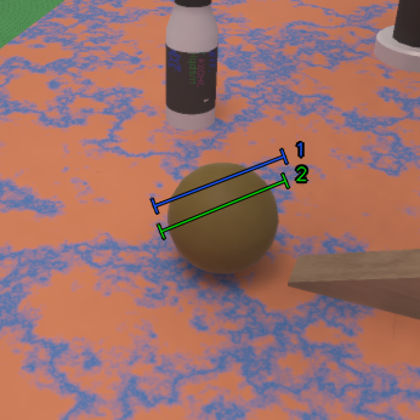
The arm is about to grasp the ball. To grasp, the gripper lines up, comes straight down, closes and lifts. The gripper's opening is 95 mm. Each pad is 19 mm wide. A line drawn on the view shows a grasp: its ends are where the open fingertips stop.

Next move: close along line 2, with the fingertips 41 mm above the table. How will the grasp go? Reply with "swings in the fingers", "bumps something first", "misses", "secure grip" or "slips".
secure grip
